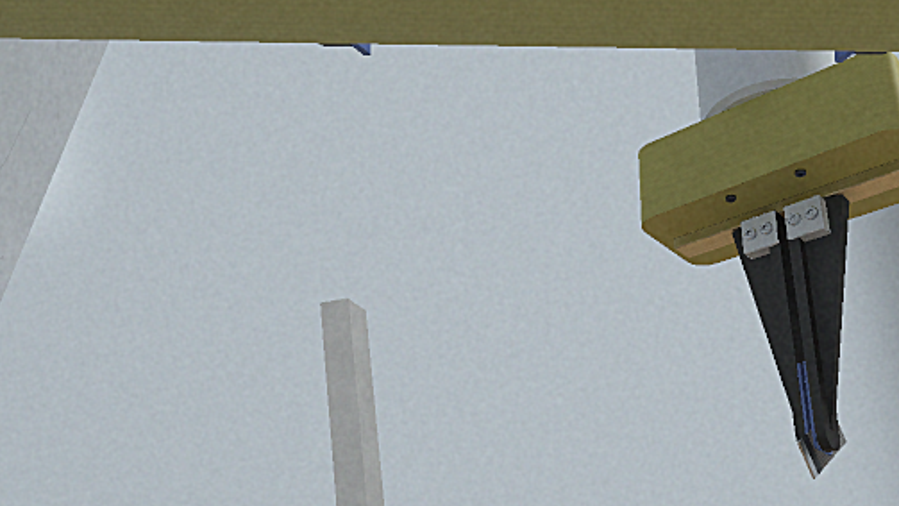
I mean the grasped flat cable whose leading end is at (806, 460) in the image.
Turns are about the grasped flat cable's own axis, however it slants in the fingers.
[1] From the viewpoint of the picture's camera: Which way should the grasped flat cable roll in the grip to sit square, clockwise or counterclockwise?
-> clockwise

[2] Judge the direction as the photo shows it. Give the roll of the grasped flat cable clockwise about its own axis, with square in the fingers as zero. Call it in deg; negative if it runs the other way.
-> -5

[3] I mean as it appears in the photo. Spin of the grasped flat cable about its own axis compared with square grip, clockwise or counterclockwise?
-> counterclockwise
